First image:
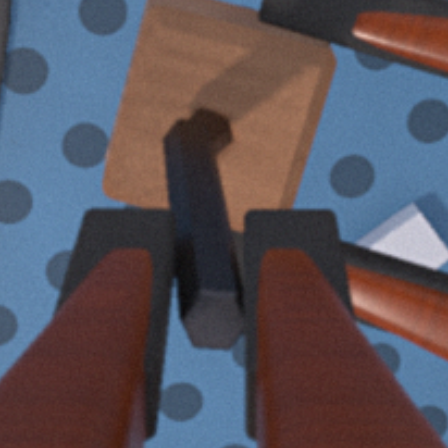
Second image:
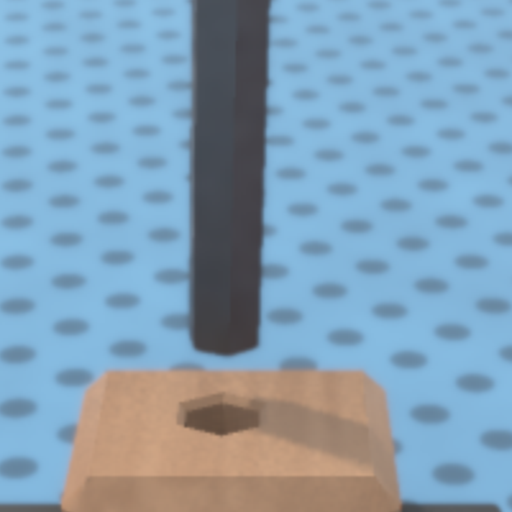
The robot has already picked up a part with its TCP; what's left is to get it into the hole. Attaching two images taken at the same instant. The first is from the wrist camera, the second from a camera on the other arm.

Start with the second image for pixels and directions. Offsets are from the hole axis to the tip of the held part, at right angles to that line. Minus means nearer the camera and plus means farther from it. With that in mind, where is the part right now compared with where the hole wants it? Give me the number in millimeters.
+2.9 mm
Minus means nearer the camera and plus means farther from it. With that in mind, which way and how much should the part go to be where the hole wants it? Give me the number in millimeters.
-2.9 mm
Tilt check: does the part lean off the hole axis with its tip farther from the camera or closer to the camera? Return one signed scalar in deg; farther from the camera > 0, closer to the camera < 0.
1
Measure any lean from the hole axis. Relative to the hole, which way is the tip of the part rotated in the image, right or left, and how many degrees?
Left, 2 degrees
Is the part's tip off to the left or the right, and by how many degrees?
The left, 2°
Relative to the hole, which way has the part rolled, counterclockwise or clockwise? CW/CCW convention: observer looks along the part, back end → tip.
Counterclockwise
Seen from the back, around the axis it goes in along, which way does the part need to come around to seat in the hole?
Clockwise
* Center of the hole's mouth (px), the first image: (207, 134)
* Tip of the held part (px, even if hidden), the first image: (187, 140)
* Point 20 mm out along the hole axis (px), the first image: (210, 180)
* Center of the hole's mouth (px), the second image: (222, 413)
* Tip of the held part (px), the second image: (223, 343)
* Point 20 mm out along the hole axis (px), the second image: (219, 198)
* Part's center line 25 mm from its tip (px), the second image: (229, 66)
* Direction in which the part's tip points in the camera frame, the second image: [-0.03, 0.86, 0.51]
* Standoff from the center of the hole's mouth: 5.5 mm
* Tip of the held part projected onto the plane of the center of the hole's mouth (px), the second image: (224, 400)
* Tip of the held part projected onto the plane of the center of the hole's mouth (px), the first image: (187, 128)
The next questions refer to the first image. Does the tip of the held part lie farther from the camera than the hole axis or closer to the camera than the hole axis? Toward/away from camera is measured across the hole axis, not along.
Closer
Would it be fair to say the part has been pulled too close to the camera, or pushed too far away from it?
pulled
